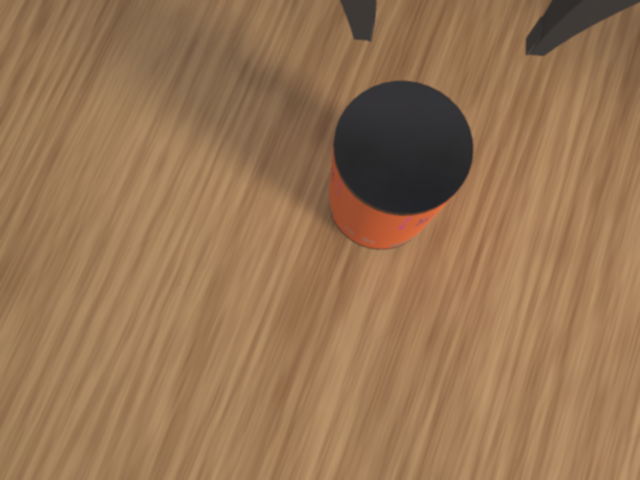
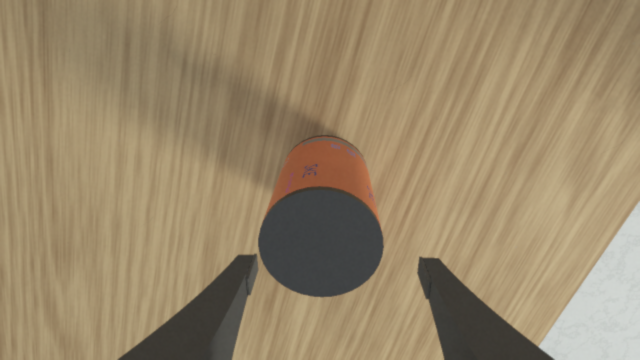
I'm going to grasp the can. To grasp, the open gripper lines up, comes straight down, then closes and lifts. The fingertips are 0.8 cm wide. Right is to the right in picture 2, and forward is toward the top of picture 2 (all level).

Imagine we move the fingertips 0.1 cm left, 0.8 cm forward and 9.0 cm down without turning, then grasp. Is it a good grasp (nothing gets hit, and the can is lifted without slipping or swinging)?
No.

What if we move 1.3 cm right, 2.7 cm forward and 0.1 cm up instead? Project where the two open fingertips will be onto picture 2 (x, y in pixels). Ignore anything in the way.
[286, 205] and [460, 207]

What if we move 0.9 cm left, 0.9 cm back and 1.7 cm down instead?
[247, 255] and [389, 258]

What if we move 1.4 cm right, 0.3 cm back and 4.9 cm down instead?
[301, 213] and [425, 215]

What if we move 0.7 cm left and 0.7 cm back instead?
[242, 275] and [399, 278]

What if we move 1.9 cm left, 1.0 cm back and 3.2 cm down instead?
[234, 239] and [364, 241]

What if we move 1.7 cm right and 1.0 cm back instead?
[297, 281] and [455, 284]

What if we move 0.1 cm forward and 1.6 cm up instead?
[250, 284] and [428, 287]
